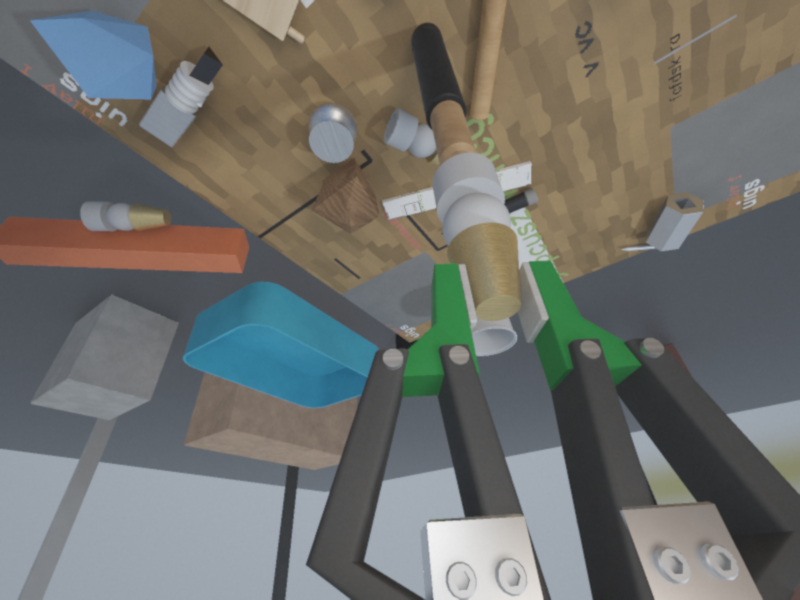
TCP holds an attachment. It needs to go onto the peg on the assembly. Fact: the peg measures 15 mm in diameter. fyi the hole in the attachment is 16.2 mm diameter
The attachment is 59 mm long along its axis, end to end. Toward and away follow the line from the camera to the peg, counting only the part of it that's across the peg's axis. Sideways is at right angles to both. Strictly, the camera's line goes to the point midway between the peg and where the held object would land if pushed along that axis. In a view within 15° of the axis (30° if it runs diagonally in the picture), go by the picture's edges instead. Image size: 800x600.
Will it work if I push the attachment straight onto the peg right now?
Yes. It's lined up and straight, so push it straight on.
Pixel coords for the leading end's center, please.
[463, 181]
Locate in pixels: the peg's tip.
[458, 163]
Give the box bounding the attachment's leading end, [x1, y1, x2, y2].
[432, 152, 495, 206]
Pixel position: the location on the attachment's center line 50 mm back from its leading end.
[491, 284]
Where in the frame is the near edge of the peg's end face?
[455, 151]
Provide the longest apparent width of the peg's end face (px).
29 px
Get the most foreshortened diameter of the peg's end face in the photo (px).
23 px
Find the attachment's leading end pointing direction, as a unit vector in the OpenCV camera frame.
[-0.06, -0.80, 0.59]
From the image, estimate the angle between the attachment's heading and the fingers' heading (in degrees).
0°
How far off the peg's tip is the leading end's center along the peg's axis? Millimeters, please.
11.9 mm
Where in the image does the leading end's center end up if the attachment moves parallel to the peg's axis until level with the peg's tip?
[458, 163]
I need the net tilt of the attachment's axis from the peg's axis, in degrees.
0°
